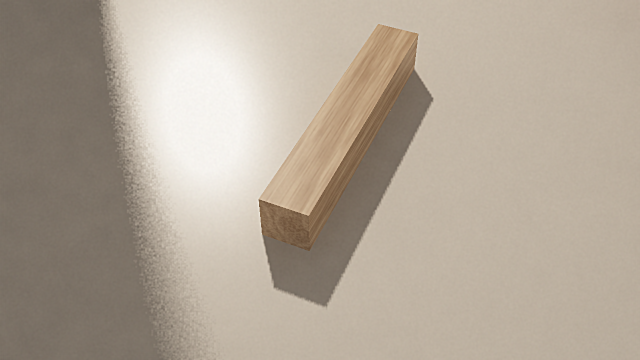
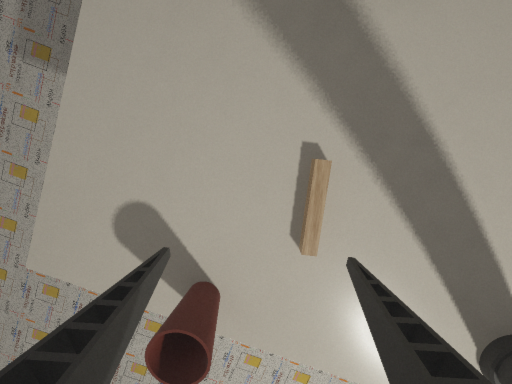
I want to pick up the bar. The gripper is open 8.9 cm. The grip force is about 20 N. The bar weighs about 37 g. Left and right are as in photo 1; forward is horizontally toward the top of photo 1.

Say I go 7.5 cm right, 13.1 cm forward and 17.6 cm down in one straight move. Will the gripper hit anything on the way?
Yes.
